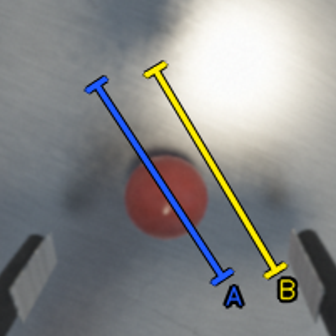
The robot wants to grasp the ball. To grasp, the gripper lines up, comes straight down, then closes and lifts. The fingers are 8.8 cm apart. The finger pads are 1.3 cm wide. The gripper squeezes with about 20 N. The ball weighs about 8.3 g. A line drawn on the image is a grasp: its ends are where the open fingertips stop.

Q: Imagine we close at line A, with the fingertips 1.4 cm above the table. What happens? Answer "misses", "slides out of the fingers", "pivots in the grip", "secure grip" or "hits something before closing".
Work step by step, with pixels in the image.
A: Open fingertips: (96, 84) and (222, 277)
Way in: clear.
The fingers overlap it by 1.6 cm from their tips.
Width at the pads: 2.9 cm
Once gripped, the pads press on it head-on.
Weight: about 8.3 g
Center of mass: (166, 197), 0.1 cm horizontally from the middle of where it's gripped
The pads can hold that.
Answer: secure grip
